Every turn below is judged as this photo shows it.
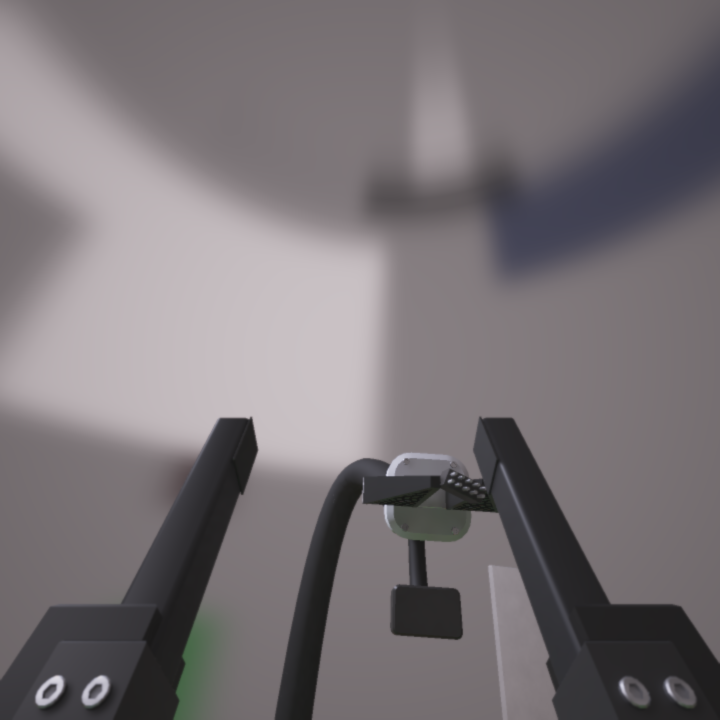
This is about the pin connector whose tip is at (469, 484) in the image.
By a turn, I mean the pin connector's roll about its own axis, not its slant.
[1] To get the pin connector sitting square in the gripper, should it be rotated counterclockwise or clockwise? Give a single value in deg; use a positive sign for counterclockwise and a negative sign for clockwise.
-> 23
